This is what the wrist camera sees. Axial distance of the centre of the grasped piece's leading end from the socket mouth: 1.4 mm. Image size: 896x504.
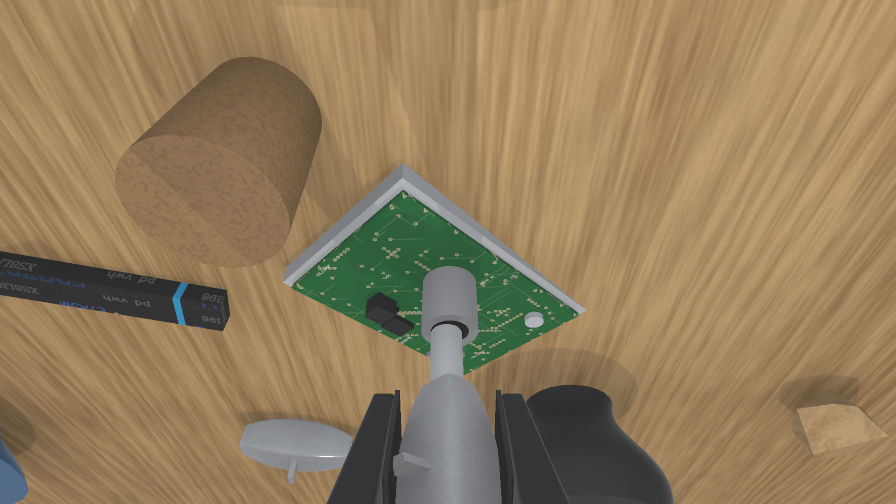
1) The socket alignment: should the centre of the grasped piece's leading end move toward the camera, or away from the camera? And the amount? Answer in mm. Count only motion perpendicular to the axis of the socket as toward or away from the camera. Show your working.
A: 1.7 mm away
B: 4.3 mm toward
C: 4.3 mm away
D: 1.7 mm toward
Leading end at (446, 332), socket at (449, 331)
Gap along the axis ≈ 1.4 mm
Pushed straight in, it lands at (446, 328)
Its miss has a component of 3.7 px toward the camera
Scale that way ≈ 2.24 px/mm
Offset = 3.7 / 2.24 = 1.7 mm
=> A

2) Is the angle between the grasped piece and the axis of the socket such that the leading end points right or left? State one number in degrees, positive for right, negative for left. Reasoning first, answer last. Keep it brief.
Leading end at (446, 332)
30 mm back along its center line: (447, 450)
If it were straight, that would be at (446, 450)
The difference has a component of 1.2 px right
At about 4.69 px/mm, that's 1.2 / 4.69 = 0.3 mm
Its back end leans asin(0.3 / 30) = 1° that way, so its leading end points left
=> -1
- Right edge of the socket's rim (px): (467, 331)
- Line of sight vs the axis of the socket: 56°
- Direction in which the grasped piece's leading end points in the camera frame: [-0.01, -0.73, 0.68]
